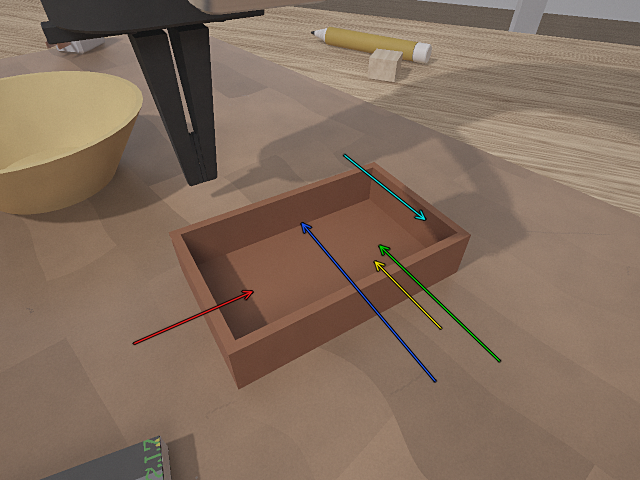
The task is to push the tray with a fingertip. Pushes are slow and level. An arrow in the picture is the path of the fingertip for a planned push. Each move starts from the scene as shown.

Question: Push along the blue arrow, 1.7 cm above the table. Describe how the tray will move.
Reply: It slides along with almost no turn.

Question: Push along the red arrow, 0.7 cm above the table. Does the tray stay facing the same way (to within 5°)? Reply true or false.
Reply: true
